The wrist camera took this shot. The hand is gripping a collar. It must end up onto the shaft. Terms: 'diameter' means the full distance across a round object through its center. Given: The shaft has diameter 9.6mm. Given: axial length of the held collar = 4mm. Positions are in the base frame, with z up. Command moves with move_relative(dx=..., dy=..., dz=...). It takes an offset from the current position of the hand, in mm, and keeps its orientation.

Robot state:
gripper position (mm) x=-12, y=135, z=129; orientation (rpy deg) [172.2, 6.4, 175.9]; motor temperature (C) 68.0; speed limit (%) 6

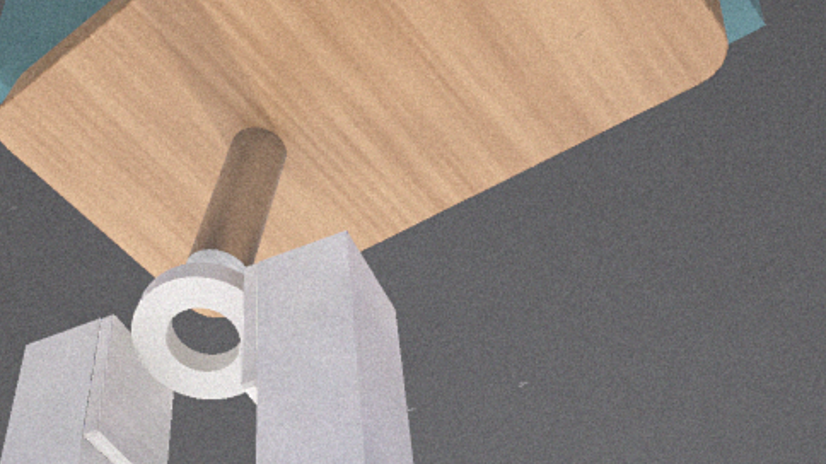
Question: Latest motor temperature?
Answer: 68.0 C
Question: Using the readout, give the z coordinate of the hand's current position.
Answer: 129 mm
